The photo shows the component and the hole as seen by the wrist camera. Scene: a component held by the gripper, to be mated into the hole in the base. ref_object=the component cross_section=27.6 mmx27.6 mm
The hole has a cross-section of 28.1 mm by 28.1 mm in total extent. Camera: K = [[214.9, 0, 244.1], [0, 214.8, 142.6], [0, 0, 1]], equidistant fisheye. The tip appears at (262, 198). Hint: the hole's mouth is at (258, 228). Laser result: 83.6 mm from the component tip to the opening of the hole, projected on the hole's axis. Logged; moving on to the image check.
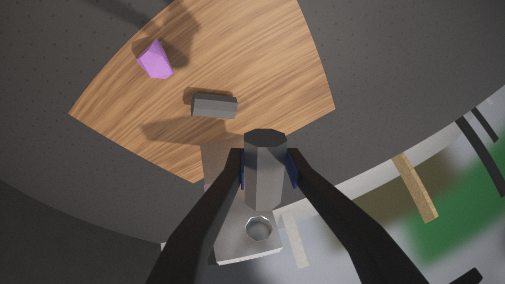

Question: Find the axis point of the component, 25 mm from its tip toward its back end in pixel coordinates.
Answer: (263, 172)
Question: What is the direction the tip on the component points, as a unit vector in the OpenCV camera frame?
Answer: [0.01, 0.89, 0.46]
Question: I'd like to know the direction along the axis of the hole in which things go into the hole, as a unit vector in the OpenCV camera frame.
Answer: [0.01, 0.61, 0.79]
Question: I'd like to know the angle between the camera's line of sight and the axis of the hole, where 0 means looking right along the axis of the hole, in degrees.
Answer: 15
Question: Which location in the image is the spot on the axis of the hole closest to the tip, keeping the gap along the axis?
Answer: (264, 200)
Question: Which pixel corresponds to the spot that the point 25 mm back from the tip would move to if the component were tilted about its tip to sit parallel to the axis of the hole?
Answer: (264, 184)
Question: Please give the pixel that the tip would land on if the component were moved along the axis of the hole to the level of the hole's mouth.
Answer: (257, 226)
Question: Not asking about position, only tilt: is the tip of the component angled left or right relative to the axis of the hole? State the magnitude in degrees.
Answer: 5° right
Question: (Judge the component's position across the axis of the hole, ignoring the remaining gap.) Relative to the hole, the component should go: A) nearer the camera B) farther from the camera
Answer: A
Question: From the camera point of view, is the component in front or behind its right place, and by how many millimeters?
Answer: Behind, 1.8 mm
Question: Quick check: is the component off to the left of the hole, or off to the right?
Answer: It's off to the left.
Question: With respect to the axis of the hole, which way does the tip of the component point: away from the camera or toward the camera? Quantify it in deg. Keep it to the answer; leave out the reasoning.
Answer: 24° toward
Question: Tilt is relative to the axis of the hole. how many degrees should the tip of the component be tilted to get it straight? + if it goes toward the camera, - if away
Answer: -24°
